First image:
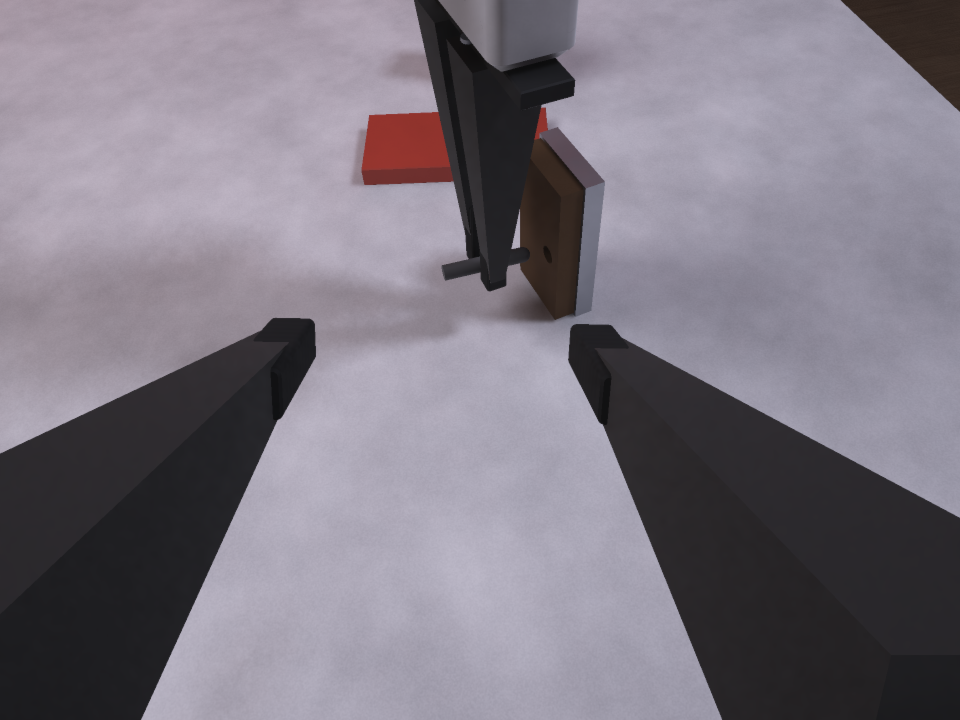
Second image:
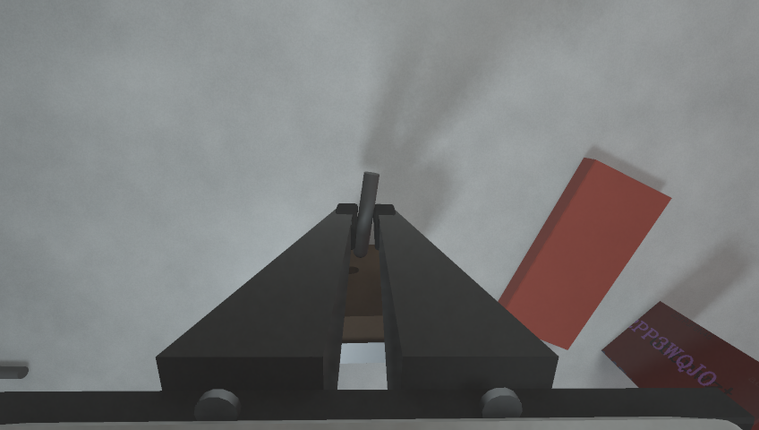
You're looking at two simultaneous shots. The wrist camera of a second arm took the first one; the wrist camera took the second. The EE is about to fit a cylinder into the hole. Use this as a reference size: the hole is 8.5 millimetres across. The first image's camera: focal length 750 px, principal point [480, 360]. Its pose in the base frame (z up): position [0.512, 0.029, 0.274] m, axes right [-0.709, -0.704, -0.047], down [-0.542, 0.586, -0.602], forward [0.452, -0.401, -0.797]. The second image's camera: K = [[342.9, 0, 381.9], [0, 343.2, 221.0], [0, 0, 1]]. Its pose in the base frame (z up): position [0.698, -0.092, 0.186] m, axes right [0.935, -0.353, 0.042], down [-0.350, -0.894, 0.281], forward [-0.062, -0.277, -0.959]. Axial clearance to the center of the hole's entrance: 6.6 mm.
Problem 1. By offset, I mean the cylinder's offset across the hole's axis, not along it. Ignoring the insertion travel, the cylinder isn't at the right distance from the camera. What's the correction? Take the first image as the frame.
Bring it closer to the camera.

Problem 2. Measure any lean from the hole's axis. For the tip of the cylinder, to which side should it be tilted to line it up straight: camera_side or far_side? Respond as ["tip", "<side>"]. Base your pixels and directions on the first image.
["tip", "far_side"]

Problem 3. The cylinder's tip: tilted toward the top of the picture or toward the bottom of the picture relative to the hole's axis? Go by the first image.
Down

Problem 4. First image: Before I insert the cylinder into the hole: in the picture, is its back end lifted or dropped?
Lifted

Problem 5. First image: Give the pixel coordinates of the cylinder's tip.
[529, 253]

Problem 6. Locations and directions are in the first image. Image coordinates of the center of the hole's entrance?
[547, 254]

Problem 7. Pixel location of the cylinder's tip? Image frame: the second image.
[359, 257]

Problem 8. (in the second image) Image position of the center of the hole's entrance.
[350, 270]

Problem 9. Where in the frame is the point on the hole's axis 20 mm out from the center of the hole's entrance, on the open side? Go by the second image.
[349, 229]

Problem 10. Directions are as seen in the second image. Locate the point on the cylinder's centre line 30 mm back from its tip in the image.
[368, 194]

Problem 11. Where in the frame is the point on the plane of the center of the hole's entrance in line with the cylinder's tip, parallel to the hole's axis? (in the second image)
[359, 270]

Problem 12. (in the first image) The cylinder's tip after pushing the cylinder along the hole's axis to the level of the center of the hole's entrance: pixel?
[543, 248]

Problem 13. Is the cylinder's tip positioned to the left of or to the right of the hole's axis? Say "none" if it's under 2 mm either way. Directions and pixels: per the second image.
Right

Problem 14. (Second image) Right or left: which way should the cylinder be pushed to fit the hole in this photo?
It should be pushed to the left.
